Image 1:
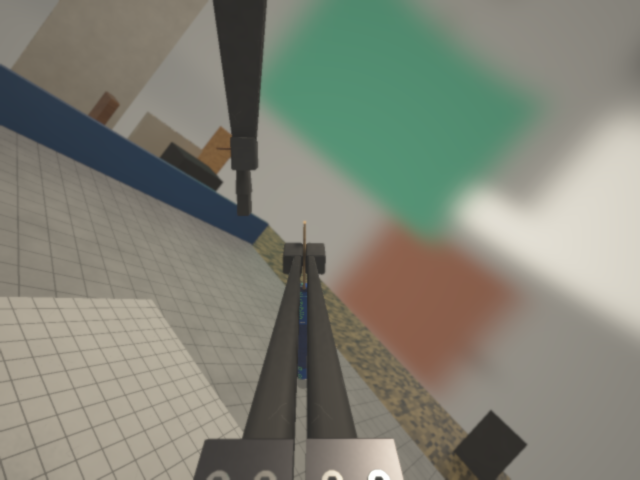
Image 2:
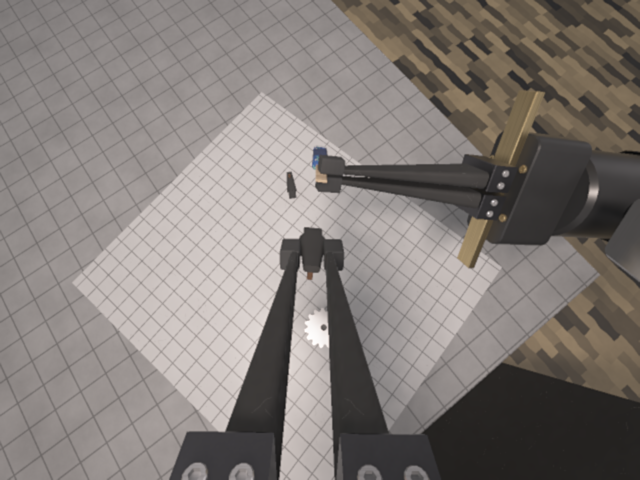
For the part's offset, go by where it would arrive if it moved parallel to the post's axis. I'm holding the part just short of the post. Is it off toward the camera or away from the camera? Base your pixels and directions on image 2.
It's off away from the camera.

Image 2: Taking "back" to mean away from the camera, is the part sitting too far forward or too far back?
too far back

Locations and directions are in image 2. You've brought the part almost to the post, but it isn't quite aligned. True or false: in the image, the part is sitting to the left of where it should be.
True

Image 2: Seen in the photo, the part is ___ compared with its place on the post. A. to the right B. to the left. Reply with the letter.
B

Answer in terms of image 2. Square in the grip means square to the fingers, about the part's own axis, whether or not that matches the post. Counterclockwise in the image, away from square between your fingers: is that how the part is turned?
No

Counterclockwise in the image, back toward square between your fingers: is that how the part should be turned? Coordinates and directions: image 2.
Yes

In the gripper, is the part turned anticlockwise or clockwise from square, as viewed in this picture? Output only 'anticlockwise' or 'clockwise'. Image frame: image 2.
clockwise
